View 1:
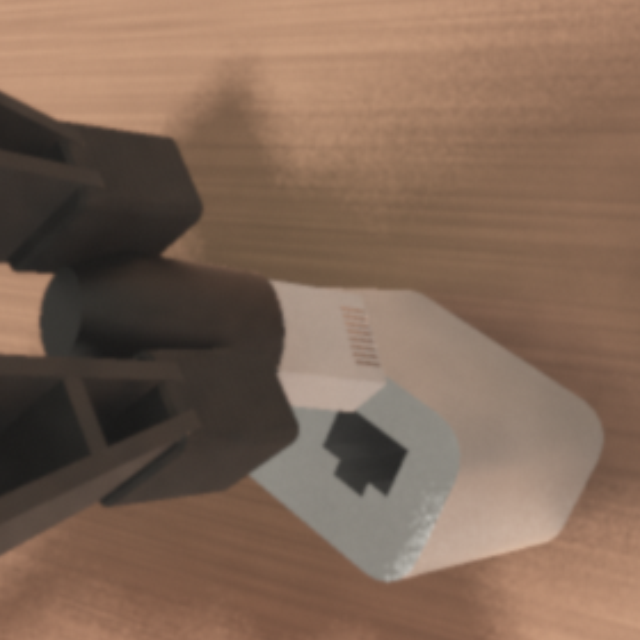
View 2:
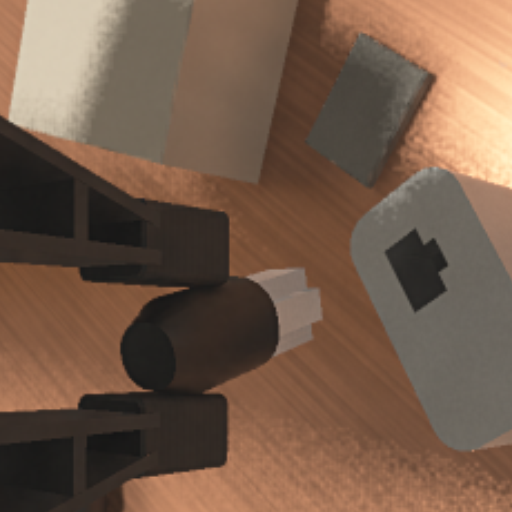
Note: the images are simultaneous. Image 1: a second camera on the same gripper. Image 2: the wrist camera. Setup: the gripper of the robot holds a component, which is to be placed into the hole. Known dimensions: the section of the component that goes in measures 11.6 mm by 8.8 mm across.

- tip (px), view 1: x=358, y=353
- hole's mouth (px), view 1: x=364, y=448
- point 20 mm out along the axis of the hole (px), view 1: x=258, y=461
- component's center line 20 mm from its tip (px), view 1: x=210, y=333
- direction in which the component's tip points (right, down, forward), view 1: [0.79, 0.11, 0.61]
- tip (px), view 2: x=291, y=304
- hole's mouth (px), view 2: x=415, y=270
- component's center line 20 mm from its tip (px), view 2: x=222, y=329
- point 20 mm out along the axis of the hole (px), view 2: x=342, y=262
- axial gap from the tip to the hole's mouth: 13.7 mm
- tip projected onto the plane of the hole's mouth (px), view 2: x=341, y=306
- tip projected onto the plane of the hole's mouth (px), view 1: x=427, y=351

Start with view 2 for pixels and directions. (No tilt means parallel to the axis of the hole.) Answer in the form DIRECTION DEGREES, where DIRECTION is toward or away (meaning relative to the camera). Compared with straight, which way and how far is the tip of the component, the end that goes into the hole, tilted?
away 10

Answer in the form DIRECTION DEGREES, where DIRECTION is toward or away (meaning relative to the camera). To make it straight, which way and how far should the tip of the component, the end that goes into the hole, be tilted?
toward 10

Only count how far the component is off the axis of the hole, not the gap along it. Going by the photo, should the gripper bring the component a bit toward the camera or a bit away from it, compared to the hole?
A bit toward the camera, 14.1 mm.

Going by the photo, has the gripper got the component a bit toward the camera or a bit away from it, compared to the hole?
A bit away from the camera, 14.1 mm.

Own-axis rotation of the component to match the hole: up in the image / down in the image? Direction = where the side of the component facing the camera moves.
up

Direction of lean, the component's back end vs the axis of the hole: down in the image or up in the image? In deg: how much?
down, 12 degrees

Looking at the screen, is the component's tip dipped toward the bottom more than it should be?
No
